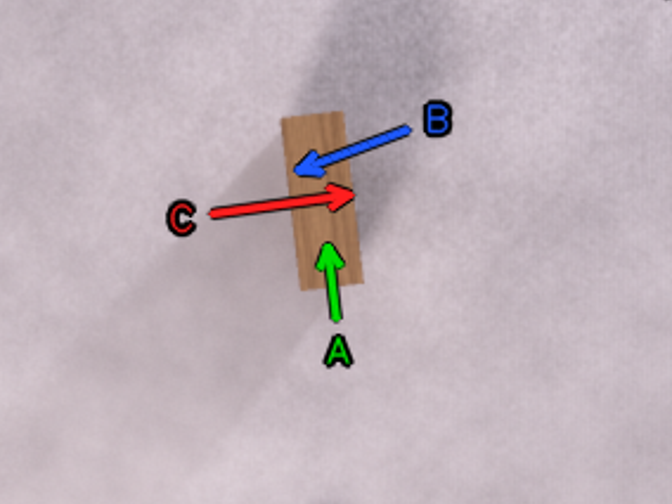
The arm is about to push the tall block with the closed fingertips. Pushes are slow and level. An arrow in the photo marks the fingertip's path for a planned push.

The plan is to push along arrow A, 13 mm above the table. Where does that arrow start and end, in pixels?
From [336, 318] to [327, 247]

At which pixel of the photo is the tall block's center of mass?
[321, 198]

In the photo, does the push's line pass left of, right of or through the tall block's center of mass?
Through it

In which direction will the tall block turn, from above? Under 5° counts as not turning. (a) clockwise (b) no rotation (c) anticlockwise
b
